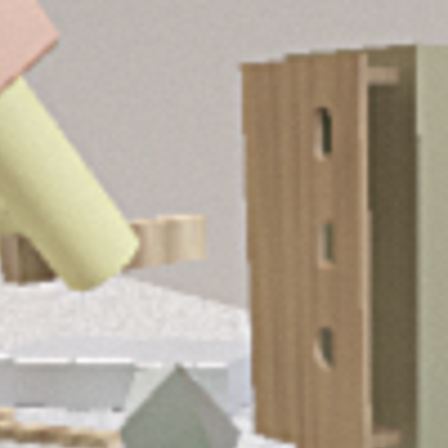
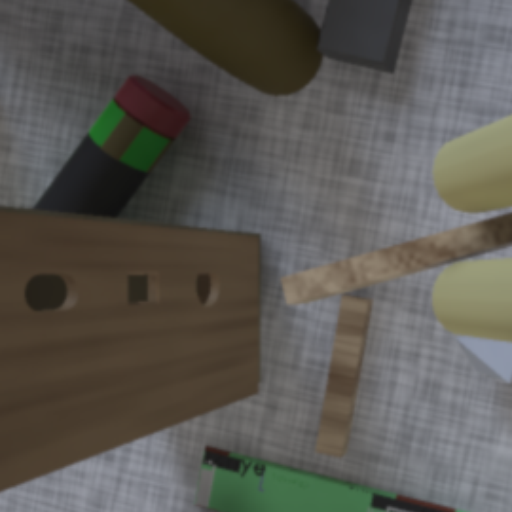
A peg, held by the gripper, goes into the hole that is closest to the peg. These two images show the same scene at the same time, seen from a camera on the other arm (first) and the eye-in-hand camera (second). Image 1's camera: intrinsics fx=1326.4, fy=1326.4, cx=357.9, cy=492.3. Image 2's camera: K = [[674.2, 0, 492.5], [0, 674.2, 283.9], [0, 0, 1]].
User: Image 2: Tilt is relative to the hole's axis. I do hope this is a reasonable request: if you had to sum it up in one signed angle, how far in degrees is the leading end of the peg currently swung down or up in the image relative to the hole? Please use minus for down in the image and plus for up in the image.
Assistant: -16°

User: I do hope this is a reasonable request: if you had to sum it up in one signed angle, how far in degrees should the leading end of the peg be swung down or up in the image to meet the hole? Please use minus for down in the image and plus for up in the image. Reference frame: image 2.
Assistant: +16°

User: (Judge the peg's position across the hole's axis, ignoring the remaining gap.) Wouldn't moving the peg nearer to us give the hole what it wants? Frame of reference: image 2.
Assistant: No

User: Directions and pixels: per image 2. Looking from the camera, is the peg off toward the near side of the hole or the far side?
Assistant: Near side
